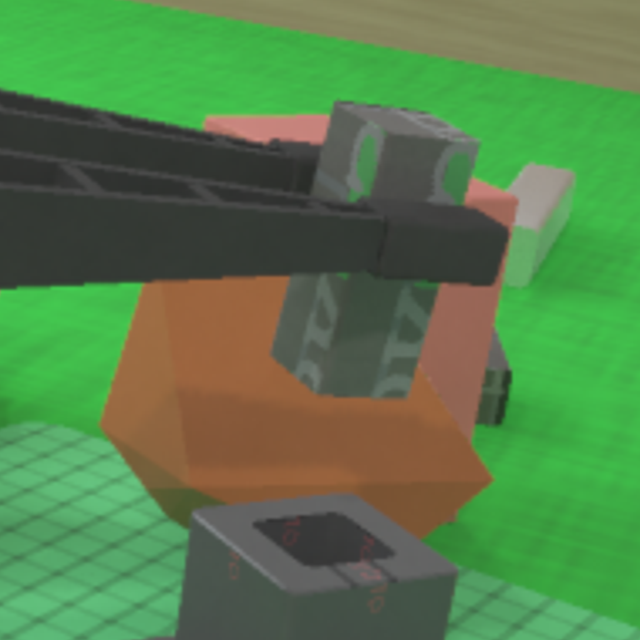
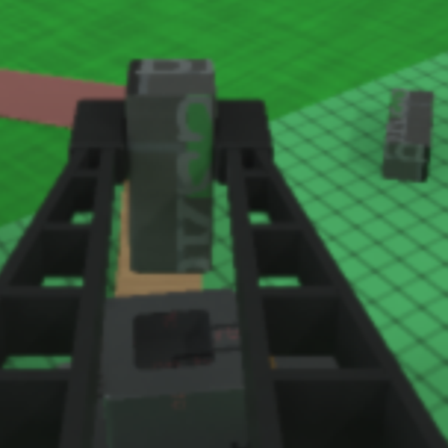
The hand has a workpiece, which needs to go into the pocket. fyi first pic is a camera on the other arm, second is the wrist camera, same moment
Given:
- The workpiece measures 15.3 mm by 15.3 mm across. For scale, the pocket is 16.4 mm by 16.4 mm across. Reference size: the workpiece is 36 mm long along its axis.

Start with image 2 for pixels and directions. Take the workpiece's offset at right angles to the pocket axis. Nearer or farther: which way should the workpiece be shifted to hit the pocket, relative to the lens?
Farther

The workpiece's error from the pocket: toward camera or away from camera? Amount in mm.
Toward camera, 2.6 mm.

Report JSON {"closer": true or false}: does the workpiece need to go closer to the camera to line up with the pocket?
{"closer": false}

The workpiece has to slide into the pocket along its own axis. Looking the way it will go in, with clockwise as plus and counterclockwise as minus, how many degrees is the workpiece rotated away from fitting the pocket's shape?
+4°

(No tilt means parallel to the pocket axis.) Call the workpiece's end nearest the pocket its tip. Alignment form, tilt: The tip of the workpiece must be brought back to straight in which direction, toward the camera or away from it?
The tip must be brought back 5° away from the camera.

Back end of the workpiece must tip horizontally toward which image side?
Left
